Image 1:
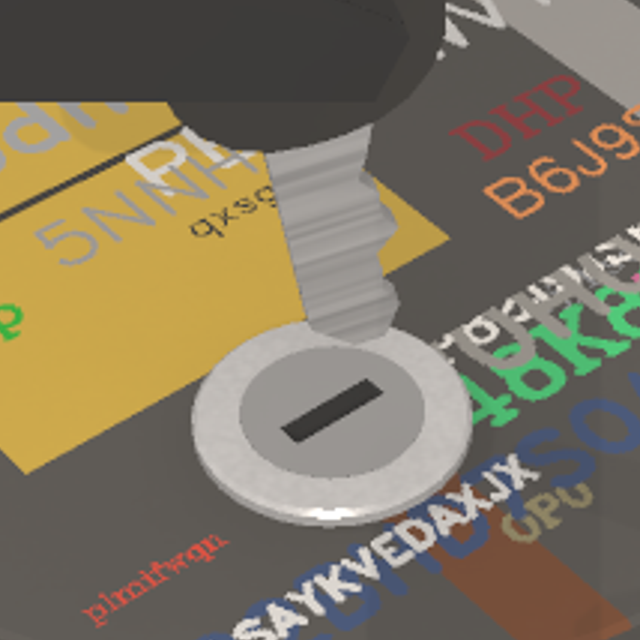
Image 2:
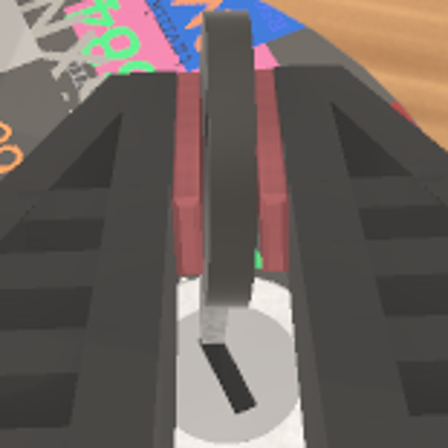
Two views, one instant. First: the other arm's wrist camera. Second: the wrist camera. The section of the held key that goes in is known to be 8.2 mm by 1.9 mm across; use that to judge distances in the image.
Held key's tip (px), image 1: [366, 331]
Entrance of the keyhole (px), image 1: [332, 410]
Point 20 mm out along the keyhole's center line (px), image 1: [322, 208]
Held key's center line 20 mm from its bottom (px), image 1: [322, 139]
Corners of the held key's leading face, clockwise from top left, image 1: [347, 326], [378, 317], [386, 335], [354, 345]
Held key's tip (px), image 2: [210, 310]
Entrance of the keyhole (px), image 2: [227, 372]
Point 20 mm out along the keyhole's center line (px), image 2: [221, 265]
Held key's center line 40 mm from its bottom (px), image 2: [231, 95]
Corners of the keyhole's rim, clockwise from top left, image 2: [197, 339], [218, 330], [257, 405], [235, 415]
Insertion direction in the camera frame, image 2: [0.06, 0.53, 0.84]
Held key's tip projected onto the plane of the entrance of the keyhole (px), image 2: [212, 341]
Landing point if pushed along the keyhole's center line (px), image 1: [368, 391]
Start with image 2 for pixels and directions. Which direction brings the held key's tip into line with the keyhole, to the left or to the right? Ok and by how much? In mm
Right, 1.2 mm
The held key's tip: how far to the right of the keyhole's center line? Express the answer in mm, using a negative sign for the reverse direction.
-1.2
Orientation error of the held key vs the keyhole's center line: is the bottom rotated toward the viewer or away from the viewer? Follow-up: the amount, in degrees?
Away, 9 degrees
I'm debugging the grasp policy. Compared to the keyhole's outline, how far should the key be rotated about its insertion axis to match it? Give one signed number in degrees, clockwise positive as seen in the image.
-23°
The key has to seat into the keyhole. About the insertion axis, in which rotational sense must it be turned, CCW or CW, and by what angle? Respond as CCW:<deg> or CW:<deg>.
CCW:23
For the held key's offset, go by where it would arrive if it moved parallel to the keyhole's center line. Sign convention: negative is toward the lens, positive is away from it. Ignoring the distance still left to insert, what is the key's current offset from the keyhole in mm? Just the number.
3.3
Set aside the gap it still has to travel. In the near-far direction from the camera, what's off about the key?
It's too far from the camera.
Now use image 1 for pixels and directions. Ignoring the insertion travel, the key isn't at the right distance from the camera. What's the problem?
It's too far from the camera.
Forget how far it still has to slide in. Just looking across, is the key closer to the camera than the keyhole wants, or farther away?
farther away
